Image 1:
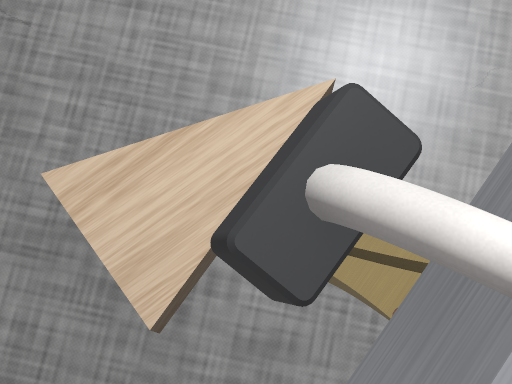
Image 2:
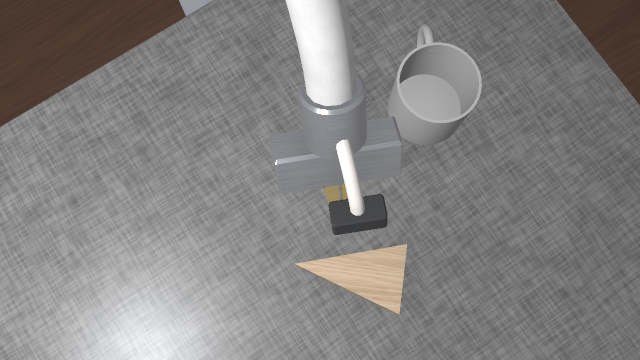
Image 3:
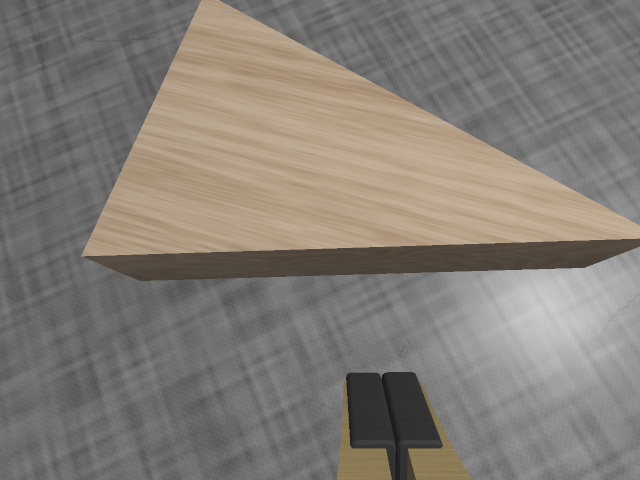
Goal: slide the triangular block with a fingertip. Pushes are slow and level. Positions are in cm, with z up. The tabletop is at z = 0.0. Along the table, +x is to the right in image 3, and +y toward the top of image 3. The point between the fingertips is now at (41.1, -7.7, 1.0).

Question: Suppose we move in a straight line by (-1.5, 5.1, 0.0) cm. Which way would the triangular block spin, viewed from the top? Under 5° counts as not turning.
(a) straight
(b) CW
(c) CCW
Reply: a
